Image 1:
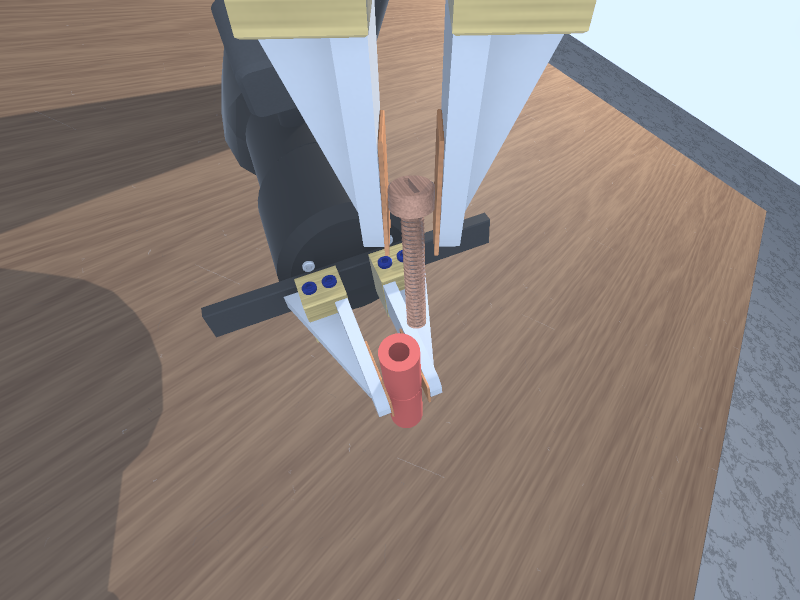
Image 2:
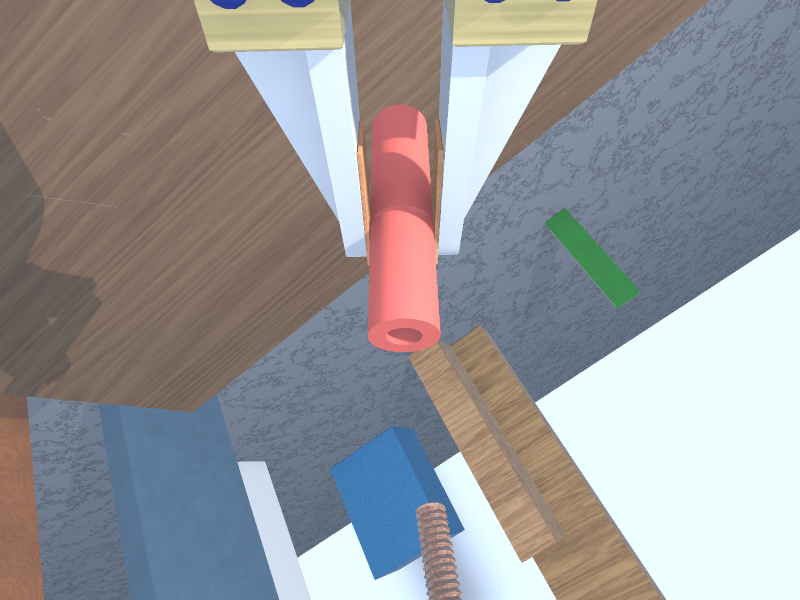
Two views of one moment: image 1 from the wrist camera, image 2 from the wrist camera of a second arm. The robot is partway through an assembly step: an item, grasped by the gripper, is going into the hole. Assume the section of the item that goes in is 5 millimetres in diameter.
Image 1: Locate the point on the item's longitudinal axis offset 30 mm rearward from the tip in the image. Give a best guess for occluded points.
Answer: [412, 218]

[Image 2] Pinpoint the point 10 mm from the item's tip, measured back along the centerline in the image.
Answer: [441, 577]

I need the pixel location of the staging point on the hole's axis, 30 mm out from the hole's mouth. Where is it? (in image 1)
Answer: [392, 299]

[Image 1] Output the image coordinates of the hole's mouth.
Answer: [399, 351]

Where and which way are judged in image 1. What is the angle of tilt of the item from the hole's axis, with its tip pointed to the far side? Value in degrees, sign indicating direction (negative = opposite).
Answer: -17

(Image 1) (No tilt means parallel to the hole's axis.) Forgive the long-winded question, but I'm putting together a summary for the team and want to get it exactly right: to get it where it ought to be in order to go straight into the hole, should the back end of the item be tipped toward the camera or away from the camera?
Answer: Toward

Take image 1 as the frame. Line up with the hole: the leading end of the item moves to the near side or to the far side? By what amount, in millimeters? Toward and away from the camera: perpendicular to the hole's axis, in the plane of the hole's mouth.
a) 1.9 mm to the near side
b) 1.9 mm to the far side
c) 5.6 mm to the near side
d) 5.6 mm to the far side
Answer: d

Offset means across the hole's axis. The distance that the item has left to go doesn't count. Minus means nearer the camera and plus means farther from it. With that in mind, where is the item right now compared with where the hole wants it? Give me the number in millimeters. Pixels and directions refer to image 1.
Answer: -5.6 mm

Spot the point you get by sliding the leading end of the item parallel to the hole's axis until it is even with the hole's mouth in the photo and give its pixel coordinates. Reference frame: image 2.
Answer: [423, 353]

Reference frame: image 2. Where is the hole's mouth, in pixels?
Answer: [404, 336]

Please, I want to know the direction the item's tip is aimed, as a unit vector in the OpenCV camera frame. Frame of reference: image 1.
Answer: [0.05, 0.75, 0.66]

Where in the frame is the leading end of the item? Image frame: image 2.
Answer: [430, 509]

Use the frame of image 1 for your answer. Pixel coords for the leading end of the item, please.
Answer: [416, 322]

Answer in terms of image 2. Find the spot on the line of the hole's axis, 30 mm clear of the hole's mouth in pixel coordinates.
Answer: [408, 522]

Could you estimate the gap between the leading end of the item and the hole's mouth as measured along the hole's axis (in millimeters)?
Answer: 27.2 mm

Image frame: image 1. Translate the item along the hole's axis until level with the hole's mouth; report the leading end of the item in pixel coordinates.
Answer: [418, 367]

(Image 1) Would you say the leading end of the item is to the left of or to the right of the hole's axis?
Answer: right

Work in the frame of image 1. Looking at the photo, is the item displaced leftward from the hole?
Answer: No

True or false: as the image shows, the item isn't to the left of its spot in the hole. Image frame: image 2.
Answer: True

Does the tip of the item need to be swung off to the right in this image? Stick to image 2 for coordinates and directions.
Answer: Yes.

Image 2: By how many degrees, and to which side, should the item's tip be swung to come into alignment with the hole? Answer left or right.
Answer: 6 degrees, right
